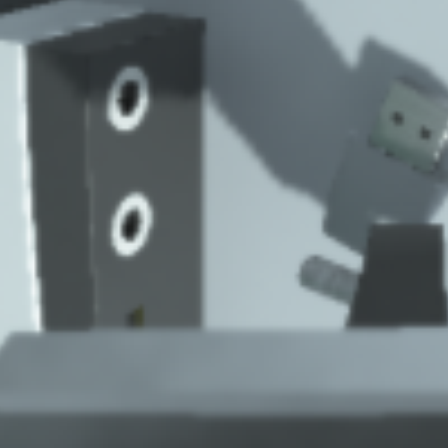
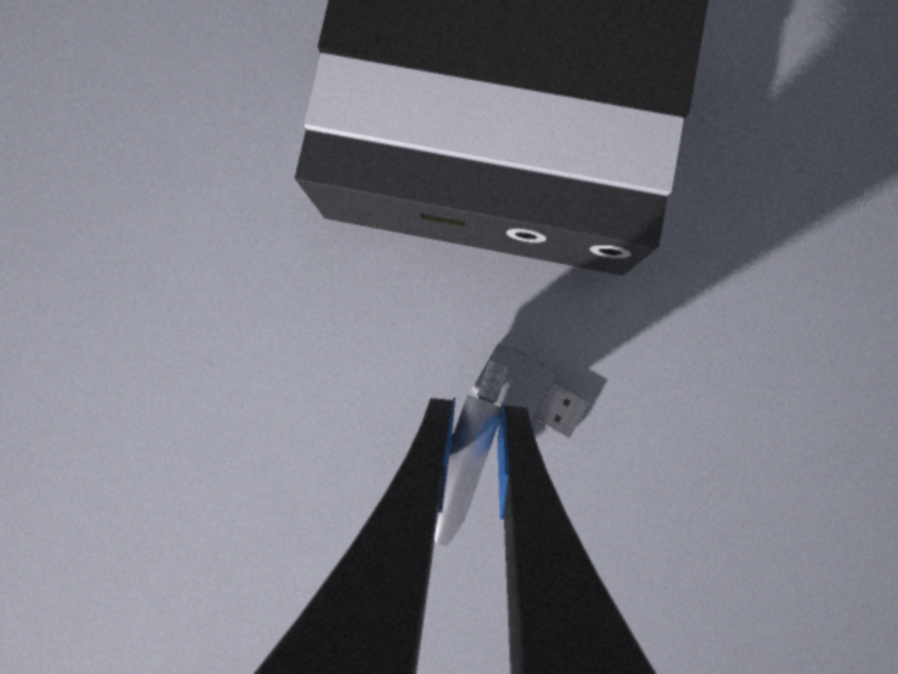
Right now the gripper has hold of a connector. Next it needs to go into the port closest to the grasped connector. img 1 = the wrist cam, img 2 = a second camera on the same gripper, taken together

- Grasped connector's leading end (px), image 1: (304, 269)
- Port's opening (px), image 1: (131, 224)
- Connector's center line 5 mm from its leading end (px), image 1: (332, 280)
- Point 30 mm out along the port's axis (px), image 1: (281, 262)
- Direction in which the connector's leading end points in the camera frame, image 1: [-0.90, -0.37, 0.23]
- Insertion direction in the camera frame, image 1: [-0.93, -0.23, 0.30]
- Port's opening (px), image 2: (526, 235)
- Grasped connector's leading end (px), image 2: (500, 361)
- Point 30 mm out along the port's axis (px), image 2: (504, 346)
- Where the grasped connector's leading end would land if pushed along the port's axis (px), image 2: (524, 235)
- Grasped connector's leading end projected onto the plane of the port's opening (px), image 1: (133, 226)
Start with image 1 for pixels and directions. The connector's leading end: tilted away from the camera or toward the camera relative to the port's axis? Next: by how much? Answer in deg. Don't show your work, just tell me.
Toward, 4°
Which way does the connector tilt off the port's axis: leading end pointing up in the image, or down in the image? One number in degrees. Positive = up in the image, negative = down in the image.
8
